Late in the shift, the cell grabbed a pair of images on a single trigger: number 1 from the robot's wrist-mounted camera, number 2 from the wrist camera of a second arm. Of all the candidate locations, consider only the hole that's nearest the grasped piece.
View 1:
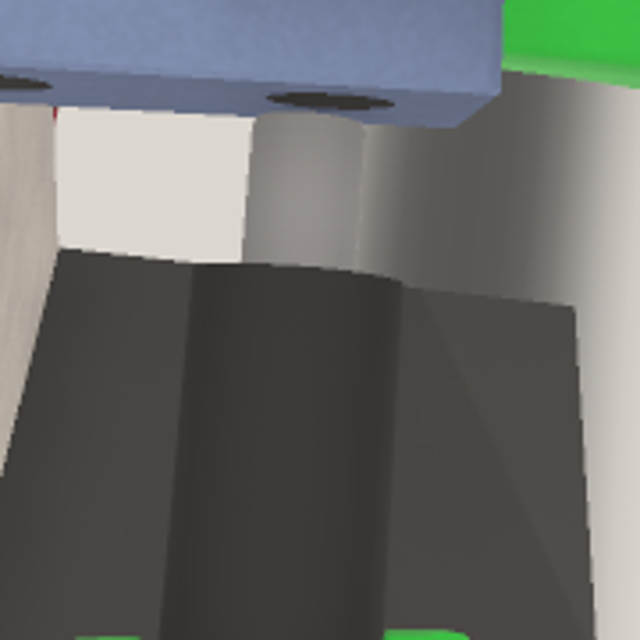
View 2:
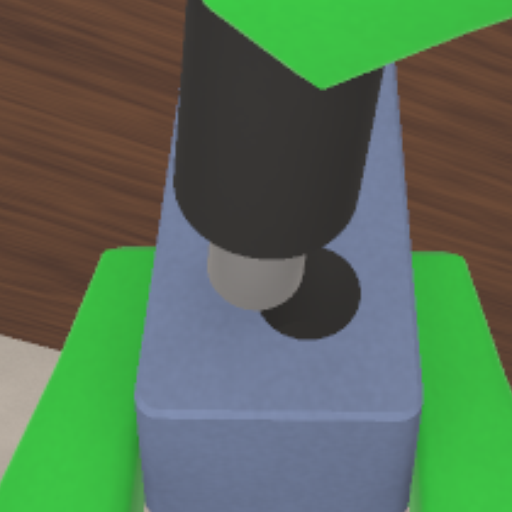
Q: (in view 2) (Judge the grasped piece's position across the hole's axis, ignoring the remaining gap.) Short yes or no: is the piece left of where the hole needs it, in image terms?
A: Yes
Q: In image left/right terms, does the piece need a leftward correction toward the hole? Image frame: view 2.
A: No
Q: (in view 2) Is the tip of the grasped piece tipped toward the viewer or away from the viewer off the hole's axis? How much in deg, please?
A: 1 deg toward
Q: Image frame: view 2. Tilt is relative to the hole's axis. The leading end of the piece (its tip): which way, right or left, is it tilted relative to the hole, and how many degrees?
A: Left, 5°
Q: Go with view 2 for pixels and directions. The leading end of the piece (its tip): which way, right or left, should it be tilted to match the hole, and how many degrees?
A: Right, 5°
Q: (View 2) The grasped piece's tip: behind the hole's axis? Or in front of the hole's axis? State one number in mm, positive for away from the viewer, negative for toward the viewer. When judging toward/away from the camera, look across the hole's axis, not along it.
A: 1.3
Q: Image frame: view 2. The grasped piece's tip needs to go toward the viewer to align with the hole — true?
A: Yes
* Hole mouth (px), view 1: [330, 101]
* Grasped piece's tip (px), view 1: [309, 123]
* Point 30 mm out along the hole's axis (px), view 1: [308, 542]
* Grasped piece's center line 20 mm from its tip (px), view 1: [288, 402]
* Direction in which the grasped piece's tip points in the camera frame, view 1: [0.07, -0.96, 0.26]
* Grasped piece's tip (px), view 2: [254, 269]
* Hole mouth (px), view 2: [308, 290]
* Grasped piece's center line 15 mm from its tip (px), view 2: [271, 147]
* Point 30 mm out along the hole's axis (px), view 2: [318, 32]
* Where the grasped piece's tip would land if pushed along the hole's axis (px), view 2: [255, 277]
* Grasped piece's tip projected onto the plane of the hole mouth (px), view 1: [310, 107]
